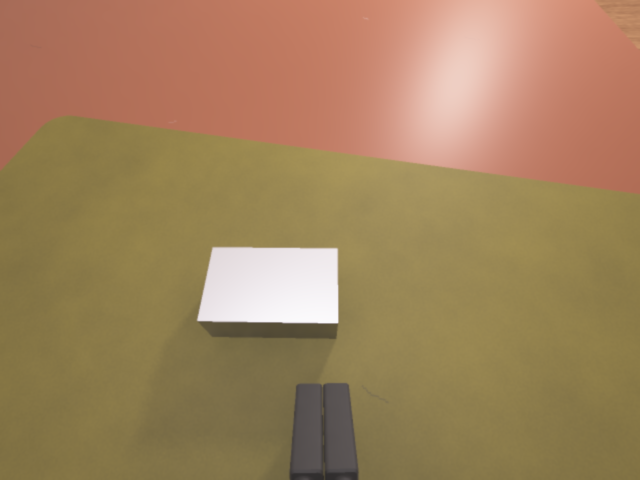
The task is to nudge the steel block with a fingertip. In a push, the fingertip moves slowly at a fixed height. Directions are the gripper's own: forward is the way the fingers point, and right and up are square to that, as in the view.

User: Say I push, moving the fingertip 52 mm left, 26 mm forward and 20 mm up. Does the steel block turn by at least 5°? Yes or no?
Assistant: Yes
